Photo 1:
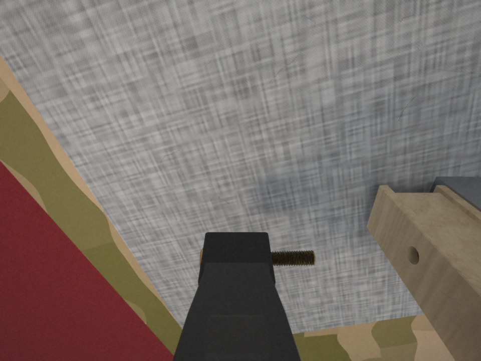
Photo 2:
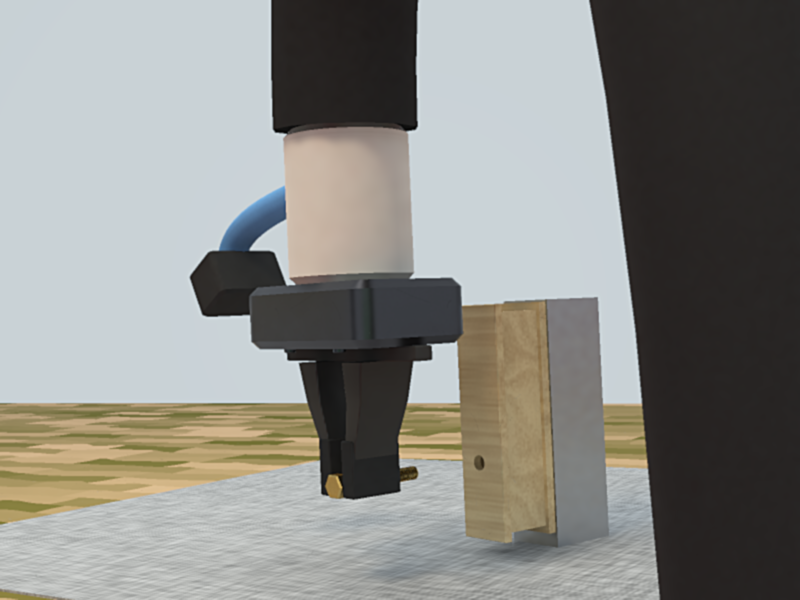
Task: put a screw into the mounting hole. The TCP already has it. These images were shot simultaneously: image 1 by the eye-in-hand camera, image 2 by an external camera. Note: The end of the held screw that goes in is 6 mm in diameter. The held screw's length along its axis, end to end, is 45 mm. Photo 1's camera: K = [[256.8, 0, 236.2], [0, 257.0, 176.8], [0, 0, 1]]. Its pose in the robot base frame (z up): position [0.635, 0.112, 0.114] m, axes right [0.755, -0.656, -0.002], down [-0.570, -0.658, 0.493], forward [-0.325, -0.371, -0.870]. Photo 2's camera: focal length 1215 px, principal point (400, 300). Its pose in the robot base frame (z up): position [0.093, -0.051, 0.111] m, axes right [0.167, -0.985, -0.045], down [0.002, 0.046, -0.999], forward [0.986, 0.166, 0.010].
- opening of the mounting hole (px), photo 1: (412, 255)
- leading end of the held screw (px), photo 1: (313, 257)
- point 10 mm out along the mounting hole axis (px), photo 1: (387, 255)
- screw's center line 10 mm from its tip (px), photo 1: (288, 258)
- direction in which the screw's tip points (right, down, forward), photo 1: [1.00, -0.03, -0.03]
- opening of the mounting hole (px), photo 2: (479, 462)
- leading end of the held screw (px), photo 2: (414, 472)
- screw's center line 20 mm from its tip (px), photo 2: (378, 479)
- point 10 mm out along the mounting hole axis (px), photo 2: (462, 465)
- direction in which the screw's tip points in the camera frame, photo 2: [0.74, -0.04, 0.67]
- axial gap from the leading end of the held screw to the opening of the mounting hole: 39 mm
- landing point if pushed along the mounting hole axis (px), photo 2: (480, 462)
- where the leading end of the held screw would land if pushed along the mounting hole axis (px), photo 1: (412, 258)
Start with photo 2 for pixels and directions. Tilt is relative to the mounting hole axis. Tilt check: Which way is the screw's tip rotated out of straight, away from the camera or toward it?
The tip is rotated 2° away from the camera.
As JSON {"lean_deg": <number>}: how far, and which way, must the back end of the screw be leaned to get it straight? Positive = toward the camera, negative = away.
{"lean_deg": -2}
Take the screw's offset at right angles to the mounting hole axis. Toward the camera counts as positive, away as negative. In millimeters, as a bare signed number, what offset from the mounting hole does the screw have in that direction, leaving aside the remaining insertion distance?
1
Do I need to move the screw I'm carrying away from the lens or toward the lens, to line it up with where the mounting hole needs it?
I need to move it away from the lens.
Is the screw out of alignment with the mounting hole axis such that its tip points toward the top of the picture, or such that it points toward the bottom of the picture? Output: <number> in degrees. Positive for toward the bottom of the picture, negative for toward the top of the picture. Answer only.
-1
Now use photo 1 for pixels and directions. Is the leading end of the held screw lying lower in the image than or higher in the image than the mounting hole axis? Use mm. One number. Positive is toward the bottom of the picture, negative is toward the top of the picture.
1
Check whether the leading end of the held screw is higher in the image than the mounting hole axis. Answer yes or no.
no
